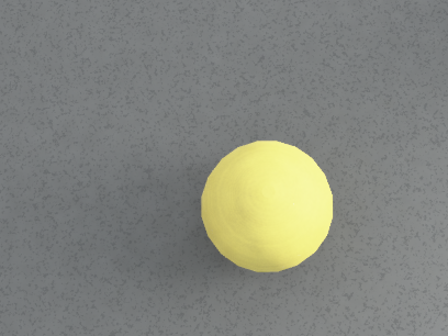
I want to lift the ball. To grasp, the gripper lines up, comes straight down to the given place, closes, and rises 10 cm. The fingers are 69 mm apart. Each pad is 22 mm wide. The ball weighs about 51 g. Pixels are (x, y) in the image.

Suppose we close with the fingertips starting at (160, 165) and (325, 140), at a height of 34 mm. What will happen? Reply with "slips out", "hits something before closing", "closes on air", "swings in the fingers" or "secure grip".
slips out
